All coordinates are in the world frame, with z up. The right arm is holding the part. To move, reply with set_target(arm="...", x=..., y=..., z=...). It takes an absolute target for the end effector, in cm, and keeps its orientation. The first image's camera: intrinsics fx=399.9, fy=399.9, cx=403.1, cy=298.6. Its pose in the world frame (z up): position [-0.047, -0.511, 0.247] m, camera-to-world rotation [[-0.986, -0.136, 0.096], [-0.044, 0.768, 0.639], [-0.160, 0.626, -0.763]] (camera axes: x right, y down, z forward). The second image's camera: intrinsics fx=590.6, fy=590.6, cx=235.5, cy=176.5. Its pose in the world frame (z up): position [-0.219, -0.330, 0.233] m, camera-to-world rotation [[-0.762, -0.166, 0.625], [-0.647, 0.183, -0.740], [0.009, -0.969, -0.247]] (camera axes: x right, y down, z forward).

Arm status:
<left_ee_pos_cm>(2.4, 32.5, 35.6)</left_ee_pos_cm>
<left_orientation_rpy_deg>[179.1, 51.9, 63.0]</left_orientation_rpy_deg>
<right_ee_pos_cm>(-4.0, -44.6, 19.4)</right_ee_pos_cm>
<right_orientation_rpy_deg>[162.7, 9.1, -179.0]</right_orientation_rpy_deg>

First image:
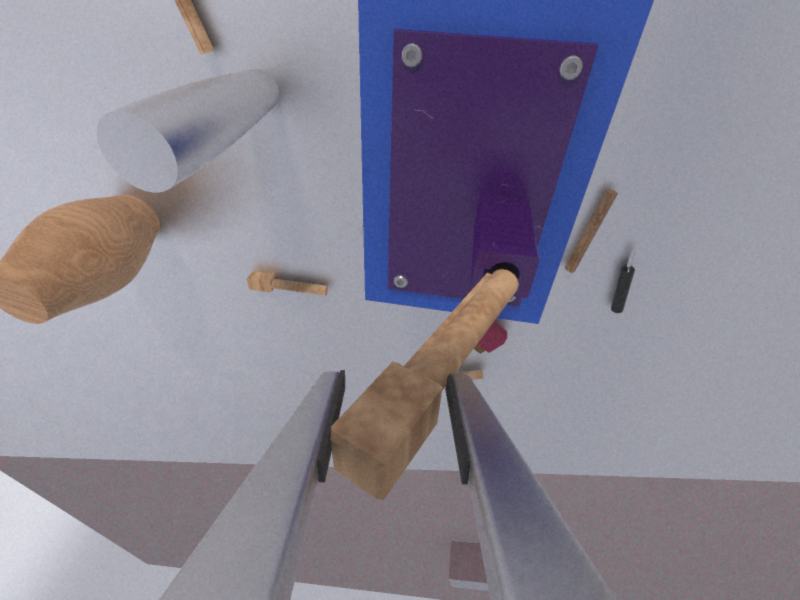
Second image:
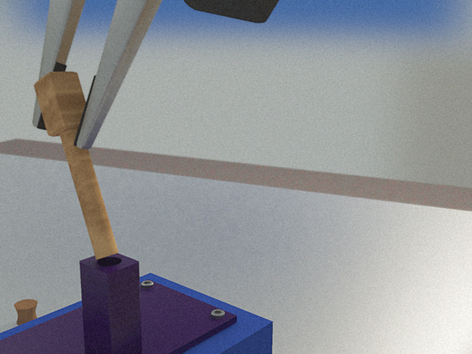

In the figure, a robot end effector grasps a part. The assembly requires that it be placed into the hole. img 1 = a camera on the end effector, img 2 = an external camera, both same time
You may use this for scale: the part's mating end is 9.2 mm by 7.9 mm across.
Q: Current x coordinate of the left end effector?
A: 2.4
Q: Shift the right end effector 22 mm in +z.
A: set_target(arm="right", x=-4.0, y=-44.6, z=21.6)
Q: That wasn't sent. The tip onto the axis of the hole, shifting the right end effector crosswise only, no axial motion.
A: set_target(arm="right", x=-4.0, y=-44.7, z=19.4)
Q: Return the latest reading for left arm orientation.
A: [179.1, 51.9, 63.0]
